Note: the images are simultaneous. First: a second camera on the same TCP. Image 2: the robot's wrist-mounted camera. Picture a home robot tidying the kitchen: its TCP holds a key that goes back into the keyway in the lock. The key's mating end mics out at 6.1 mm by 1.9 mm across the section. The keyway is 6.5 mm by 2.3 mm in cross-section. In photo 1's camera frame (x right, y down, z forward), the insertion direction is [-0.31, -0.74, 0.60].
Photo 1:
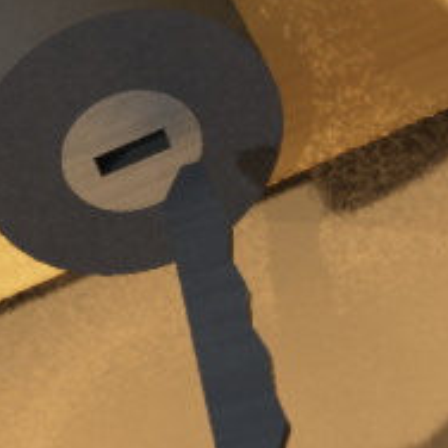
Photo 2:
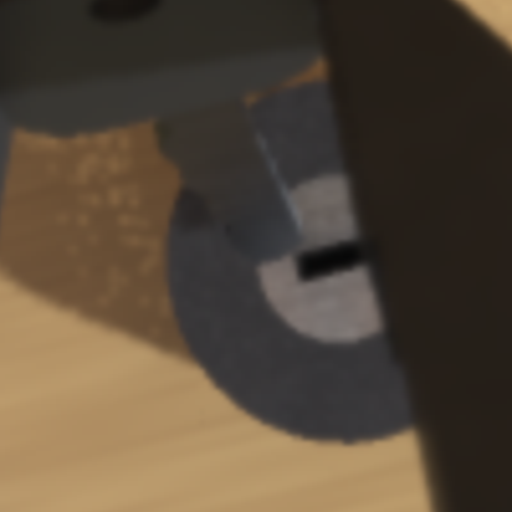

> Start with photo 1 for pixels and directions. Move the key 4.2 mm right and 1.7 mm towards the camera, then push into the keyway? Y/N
No. That move goes the wrong way. Tilt the key's back end 9 degrees right and 15 degrees towards the camera, pivoting on its tip. Shift the key 4.2 mm left and 1.7 mm towards the camera. Then slide it straight in.
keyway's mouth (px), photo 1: (132, 152)
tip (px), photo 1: (194, 169)
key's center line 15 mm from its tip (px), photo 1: (229, 323)
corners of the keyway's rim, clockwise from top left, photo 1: (92, 157), (163, 127), (171, 147), (101, 177)
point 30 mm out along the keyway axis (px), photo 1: (234, 401)
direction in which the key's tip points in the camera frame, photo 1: [-0.21, -0.91, 0.36]
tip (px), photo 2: (267, 250)
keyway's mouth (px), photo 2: (336, 258)
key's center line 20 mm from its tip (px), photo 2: (215, 155)
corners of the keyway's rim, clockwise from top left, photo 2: (292, 254), (374, 232), (382, 261), (299, 284)
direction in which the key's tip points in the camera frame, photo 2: [0.21, 0.46, 0.86]
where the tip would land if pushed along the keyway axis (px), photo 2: (278, 251)
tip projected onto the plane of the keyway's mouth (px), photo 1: (184, 147)
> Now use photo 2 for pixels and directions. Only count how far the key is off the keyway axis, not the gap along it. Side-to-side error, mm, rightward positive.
-4.5 mm
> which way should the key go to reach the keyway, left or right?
right
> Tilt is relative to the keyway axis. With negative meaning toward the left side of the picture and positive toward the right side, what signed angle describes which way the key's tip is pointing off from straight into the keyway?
-5°
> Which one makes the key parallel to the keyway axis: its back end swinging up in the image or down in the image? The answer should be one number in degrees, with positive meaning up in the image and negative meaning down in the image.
-17
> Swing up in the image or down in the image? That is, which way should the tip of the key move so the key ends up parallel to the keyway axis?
up
